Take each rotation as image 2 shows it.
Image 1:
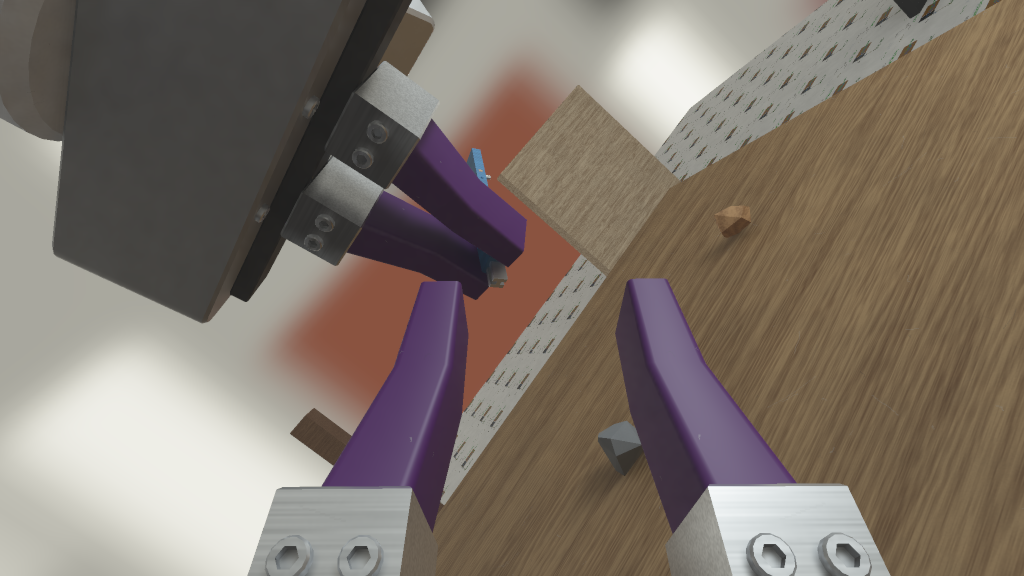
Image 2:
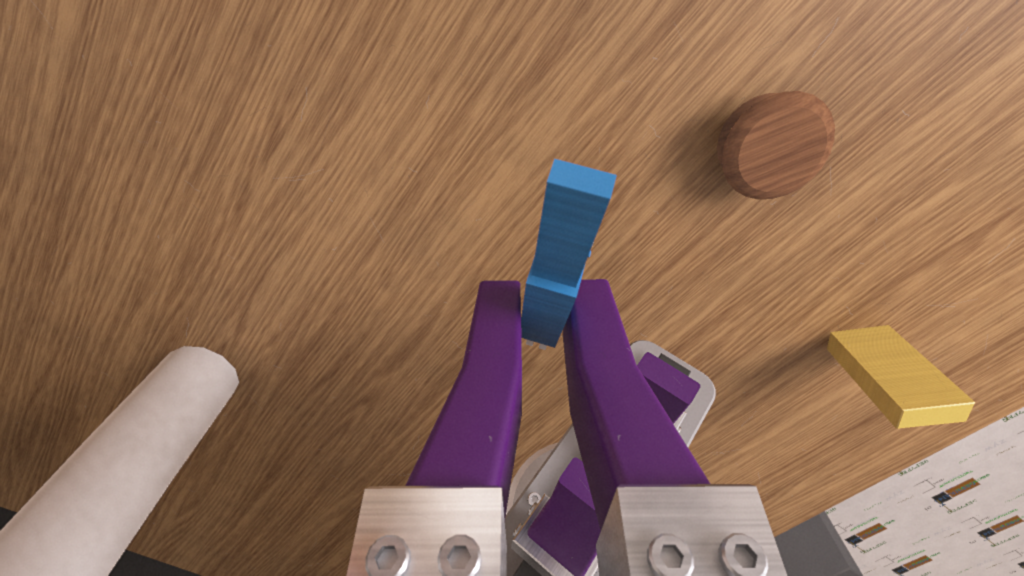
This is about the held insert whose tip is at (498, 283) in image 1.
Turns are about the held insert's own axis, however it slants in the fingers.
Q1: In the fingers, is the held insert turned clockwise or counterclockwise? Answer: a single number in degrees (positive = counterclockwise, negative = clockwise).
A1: -17
